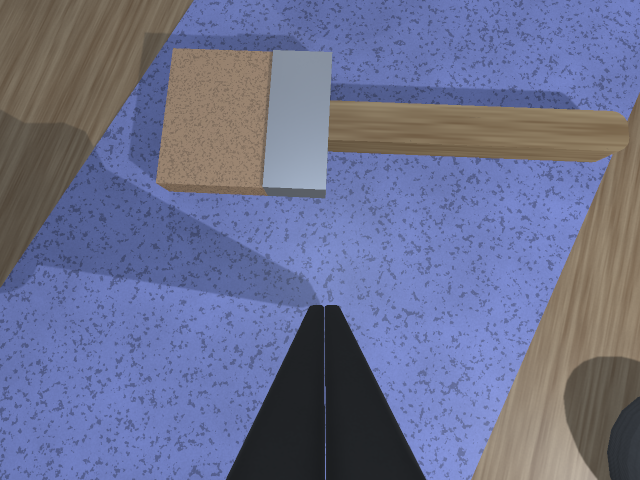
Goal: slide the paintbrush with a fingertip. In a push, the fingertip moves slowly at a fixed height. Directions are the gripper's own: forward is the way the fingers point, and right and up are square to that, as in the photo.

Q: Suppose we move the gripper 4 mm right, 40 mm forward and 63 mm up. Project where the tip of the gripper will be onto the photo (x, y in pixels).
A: (331, 139)

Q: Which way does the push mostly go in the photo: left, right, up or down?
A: up

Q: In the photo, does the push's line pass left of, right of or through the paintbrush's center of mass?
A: Through it

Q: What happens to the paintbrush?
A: It slides along with almost no turn.

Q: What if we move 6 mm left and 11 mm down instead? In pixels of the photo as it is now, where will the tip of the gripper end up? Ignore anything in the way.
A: (310, 333)
